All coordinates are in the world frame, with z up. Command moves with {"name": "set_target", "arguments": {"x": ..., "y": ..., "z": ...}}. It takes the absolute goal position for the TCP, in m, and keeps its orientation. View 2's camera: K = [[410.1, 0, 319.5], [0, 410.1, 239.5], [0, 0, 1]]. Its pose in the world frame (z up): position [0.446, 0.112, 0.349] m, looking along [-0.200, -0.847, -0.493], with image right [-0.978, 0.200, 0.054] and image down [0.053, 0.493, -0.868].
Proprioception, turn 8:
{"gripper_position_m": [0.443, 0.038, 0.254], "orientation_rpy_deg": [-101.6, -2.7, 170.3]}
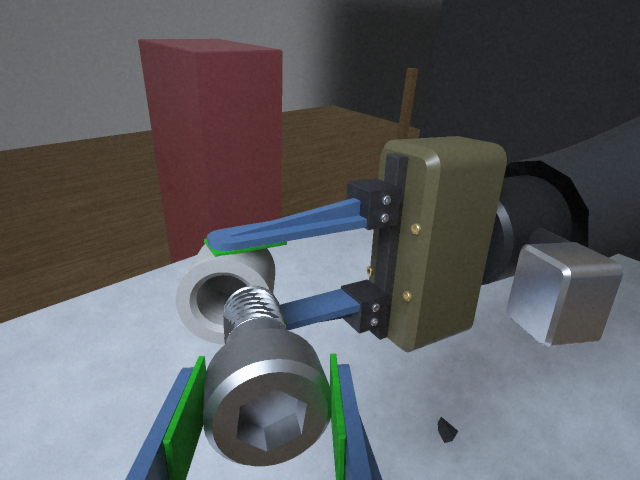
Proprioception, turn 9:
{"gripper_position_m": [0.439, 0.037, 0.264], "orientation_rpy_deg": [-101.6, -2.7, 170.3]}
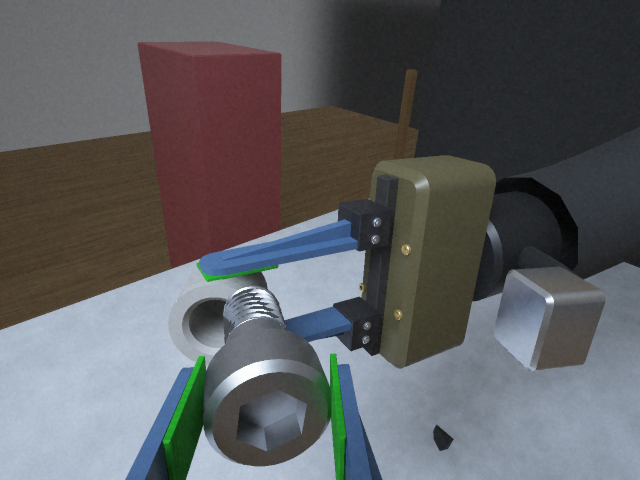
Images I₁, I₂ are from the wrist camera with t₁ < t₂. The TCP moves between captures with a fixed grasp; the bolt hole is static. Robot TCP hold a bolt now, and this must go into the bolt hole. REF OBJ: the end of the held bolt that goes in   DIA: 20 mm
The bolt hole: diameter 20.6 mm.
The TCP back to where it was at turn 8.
{"name": "set_target", "arguments": {"x": 0.443, "y": 0.038, "z": 0.254}}
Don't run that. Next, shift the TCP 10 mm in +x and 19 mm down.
{"name": "set_target", "arguments": {"x": 0.449, "y": 0.037, "z": 0.245}}
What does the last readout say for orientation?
[-101.6, -2.7, 170.3]
